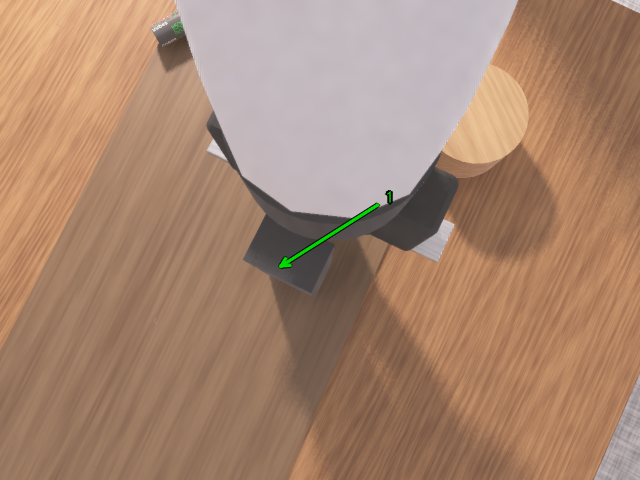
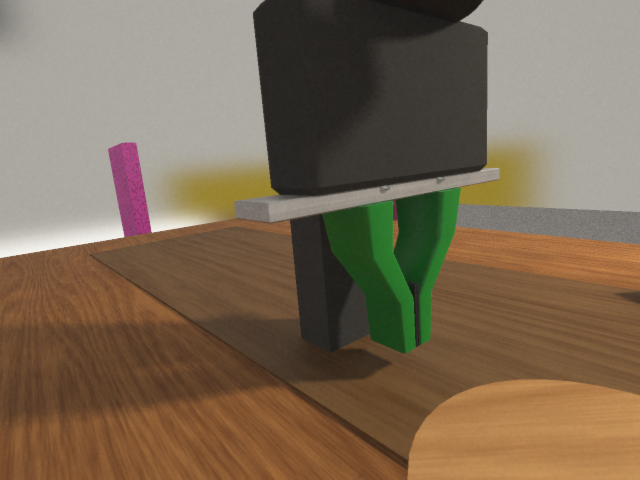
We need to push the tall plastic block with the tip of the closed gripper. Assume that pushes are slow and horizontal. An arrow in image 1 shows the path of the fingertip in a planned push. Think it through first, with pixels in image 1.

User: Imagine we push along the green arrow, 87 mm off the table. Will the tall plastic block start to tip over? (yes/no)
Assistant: Center of mass: (295, 263)
Path: (377, 204) to (281, 266)
The push is 87 mm up, and the edge of the base is 14 mm past the center of mass.
Tipping takes table friction over about 0.2, and most tables have more.
Answer: yes
